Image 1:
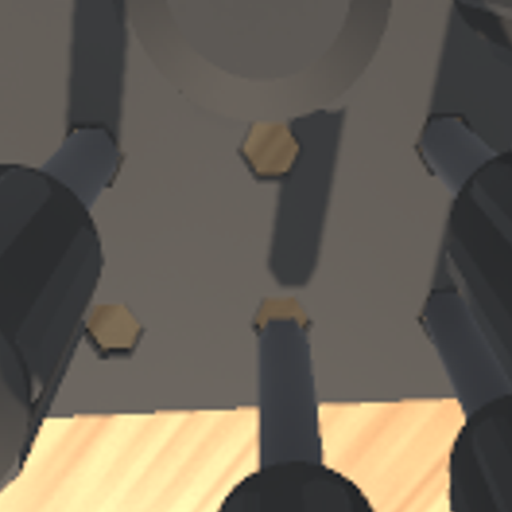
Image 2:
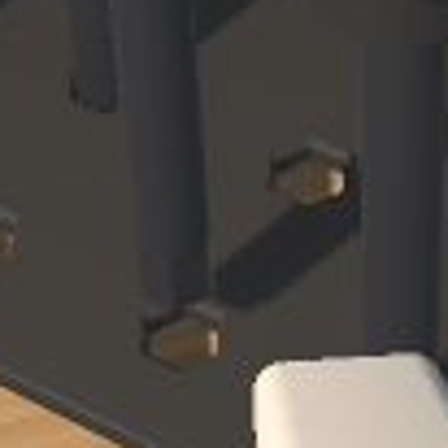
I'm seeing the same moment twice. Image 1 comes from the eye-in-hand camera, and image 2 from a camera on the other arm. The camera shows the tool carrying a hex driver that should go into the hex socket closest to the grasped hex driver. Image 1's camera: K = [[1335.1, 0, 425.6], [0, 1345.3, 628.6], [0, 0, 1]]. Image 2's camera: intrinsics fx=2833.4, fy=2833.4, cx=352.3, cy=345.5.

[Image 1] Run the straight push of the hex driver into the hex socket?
Yes. It's lined up and straight, so guide it straight in.
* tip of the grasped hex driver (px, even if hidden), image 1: (283, 339)
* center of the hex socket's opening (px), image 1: (282, 323)
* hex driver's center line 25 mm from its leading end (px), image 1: (286, 384)
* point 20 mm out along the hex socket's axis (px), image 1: (284, 355)
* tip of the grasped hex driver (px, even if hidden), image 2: (176, 285)
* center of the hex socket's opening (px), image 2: (182, 333)
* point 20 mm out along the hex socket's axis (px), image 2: (172, 222)
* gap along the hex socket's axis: 9.2 mm
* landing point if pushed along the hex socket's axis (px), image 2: (181, 334)
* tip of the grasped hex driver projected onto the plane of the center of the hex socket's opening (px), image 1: (282, 324)
